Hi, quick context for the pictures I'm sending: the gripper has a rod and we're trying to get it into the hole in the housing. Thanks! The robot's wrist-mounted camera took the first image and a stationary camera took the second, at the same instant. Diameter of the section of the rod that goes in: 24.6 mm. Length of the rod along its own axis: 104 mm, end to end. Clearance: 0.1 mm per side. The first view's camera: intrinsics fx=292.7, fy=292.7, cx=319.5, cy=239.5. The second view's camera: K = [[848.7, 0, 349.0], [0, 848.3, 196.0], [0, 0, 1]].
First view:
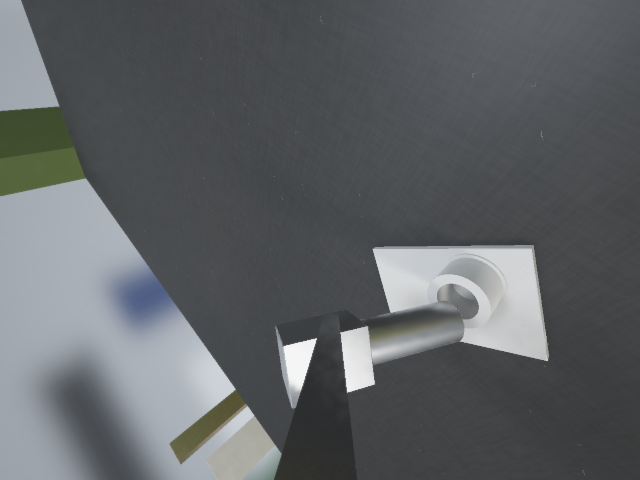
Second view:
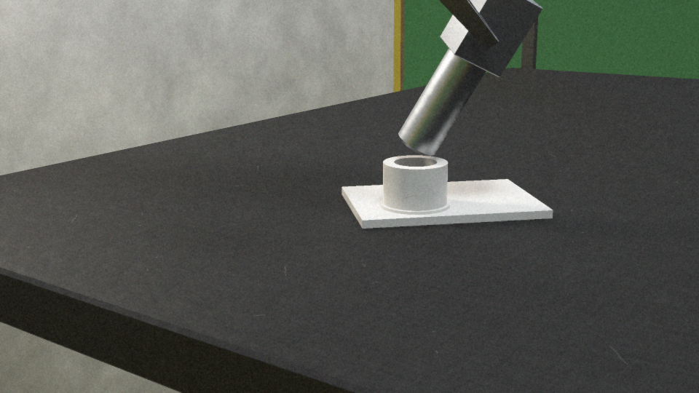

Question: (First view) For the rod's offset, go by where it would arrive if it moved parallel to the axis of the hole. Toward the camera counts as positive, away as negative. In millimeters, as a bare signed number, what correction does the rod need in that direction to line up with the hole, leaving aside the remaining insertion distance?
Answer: 7.9
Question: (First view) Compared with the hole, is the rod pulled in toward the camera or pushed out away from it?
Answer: Pushed out
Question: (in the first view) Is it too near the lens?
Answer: No
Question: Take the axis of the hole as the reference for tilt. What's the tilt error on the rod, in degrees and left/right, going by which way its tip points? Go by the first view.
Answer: 29° right
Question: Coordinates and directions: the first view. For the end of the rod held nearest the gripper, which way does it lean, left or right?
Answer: left
